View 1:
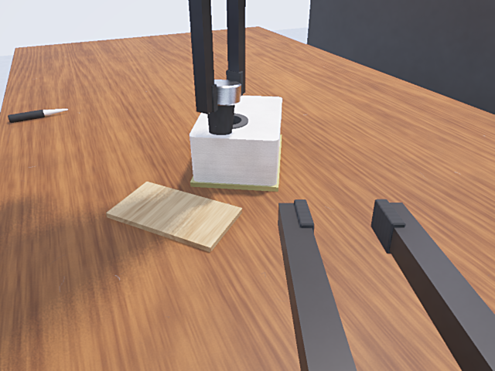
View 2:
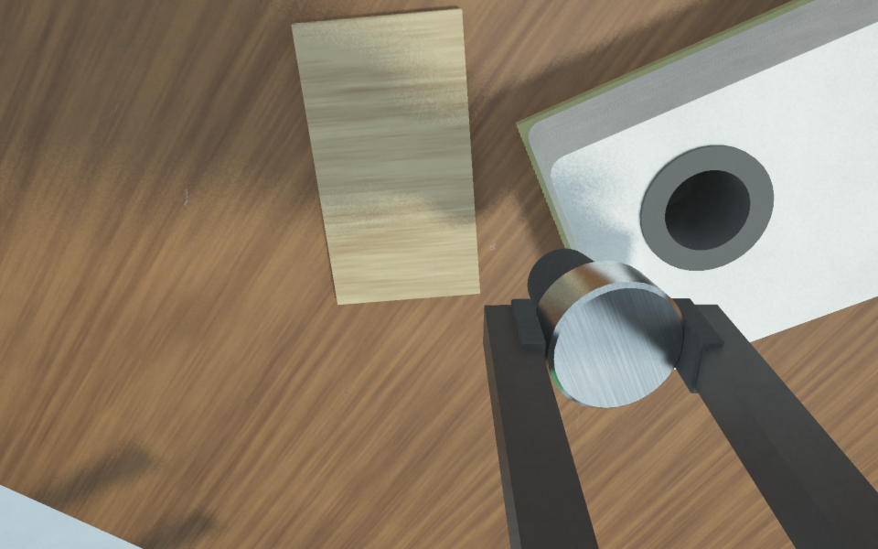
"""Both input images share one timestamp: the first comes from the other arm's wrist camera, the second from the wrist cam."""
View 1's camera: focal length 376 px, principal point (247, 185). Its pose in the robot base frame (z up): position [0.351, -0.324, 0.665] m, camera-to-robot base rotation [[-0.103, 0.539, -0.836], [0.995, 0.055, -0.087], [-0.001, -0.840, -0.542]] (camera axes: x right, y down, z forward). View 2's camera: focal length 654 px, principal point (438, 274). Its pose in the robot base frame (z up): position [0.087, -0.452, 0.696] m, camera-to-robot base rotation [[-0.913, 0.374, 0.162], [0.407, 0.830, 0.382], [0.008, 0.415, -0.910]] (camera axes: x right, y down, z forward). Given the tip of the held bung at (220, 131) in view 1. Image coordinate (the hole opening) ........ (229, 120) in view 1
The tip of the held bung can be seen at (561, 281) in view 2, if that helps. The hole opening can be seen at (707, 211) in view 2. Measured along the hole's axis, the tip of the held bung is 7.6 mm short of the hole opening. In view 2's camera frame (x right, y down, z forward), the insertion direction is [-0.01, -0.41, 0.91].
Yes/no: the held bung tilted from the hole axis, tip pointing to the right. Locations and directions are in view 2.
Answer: No
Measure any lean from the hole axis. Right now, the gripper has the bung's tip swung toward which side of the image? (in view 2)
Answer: Left
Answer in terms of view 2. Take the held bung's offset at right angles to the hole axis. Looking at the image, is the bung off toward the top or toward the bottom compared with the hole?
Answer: It's off toward the bottom of the image.
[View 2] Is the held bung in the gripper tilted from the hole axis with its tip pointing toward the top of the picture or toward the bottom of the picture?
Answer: Down
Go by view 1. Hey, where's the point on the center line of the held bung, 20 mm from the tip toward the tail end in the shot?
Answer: (220, 106)
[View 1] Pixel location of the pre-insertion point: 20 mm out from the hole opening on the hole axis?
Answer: (228, 98)
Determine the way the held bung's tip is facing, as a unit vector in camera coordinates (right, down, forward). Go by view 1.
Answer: [-0.04, 0.91, 0.41]
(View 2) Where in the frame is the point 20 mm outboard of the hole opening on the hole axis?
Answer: (740, 239)
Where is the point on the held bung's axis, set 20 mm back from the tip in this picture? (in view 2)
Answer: (588, 314)
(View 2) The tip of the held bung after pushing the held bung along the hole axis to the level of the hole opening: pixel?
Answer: (556, 269)
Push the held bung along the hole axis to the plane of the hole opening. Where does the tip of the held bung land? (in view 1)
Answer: (220, 140)
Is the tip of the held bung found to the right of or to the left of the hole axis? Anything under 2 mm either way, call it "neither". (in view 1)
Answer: Left
